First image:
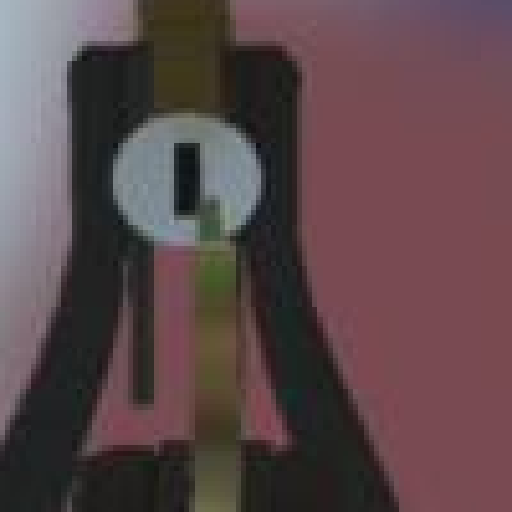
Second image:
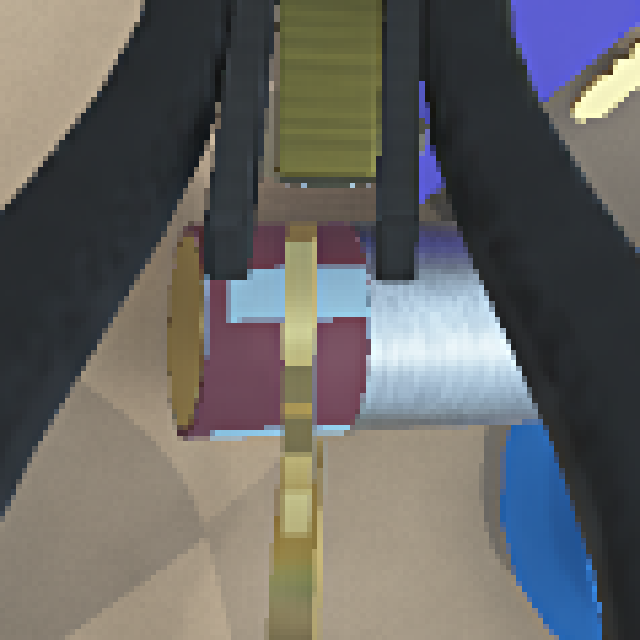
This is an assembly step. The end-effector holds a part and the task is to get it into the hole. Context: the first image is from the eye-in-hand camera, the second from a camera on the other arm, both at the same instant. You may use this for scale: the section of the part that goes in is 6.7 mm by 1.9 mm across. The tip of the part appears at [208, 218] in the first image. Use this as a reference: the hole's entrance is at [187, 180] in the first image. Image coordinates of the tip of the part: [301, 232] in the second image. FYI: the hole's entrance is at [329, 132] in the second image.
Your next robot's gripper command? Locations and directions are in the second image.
Move the part 1.7 mm right. Then slide it straight in.
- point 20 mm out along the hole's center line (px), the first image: [189, 284]
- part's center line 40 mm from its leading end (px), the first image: [215, 469]
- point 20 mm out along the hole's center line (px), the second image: [322, 382]
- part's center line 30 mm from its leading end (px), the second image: [296, 584]
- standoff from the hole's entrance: 7.9 mm
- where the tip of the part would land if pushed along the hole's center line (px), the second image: [303, 131]
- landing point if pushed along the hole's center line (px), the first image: [206, 179]
